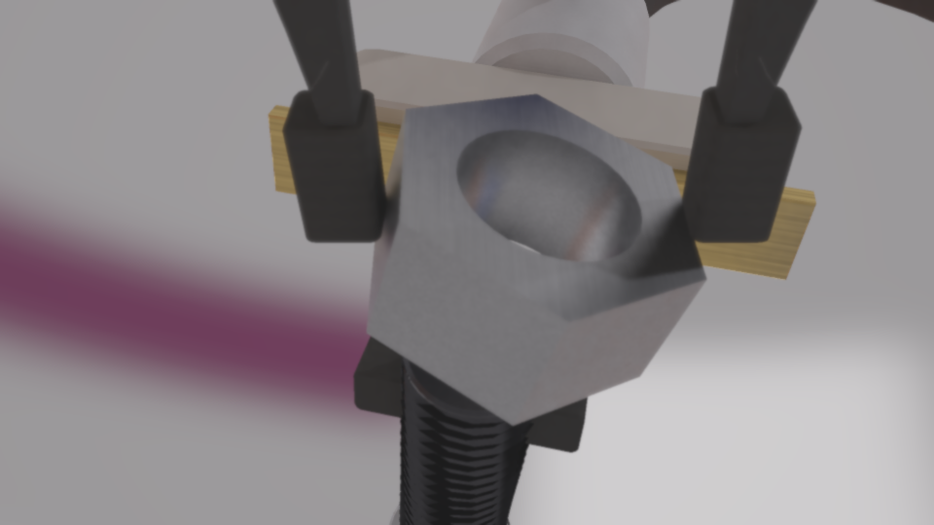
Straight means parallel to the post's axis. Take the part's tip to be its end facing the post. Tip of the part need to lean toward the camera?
No
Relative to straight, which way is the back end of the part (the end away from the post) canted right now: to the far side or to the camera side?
Far side
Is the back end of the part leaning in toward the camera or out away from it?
away
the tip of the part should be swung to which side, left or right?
right
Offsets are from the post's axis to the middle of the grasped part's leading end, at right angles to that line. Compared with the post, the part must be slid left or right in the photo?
Left
